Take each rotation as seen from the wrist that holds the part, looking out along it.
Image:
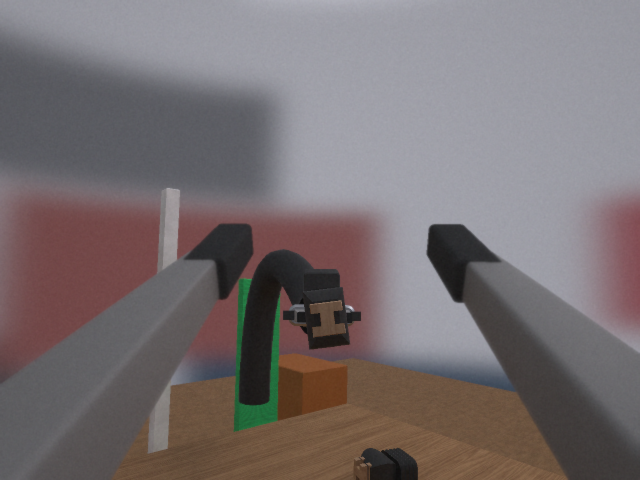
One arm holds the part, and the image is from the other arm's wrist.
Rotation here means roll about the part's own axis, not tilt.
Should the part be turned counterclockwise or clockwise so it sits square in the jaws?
counterclockwise
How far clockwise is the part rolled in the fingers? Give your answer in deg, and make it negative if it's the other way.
8
